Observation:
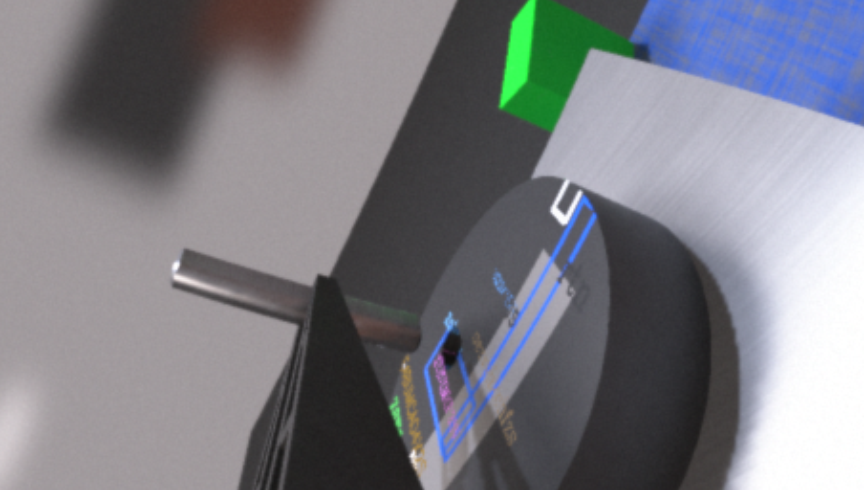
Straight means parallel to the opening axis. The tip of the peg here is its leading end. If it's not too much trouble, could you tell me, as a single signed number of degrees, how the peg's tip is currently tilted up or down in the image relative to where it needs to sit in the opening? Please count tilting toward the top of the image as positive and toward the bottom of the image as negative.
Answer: +5°
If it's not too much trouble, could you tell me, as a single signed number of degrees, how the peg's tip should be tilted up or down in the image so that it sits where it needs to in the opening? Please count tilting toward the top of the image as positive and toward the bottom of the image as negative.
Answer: -5°
